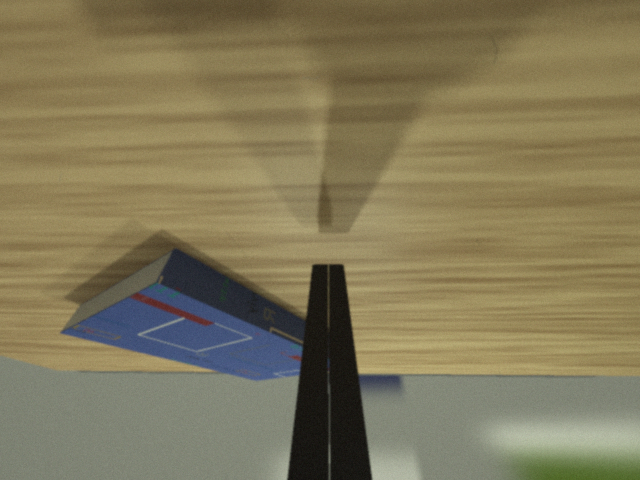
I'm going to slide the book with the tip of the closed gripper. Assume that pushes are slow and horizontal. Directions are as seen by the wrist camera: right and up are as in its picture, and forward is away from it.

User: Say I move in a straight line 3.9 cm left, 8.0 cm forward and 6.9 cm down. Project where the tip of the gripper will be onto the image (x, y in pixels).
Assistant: (274, 344)

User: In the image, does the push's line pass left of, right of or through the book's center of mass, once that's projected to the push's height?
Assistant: Right of it

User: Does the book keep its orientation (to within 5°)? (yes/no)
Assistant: no

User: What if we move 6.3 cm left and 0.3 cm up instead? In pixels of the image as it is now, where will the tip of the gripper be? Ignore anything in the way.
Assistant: (185, 263)

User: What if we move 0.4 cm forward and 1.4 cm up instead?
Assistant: (327, 238)

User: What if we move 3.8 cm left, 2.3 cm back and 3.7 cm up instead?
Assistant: (218, 168)

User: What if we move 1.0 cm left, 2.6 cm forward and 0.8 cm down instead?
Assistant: (308, 277)
